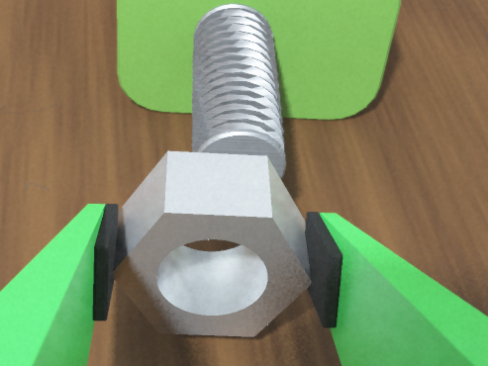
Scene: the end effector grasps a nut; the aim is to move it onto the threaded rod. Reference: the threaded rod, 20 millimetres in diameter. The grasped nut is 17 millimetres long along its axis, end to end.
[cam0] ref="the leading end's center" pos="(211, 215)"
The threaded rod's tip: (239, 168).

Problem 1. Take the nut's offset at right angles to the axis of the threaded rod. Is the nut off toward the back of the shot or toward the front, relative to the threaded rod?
Toward the back
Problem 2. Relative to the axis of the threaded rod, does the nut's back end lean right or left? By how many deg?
0 degrees
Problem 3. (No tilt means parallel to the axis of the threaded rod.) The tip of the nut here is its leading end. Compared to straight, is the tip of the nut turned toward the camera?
No
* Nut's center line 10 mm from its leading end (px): (212, 251)
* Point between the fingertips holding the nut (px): (211, 239)
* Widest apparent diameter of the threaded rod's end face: 88 px
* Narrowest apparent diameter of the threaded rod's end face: 65 px
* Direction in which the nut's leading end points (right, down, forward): [-0.01, -0.65, 0.76]
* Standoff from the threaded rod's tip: 12 mm
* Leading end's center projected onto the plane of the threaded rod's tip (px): (211, 175)
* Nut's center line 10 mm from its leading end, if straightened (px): (212, 253)
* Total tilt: 2 degrees
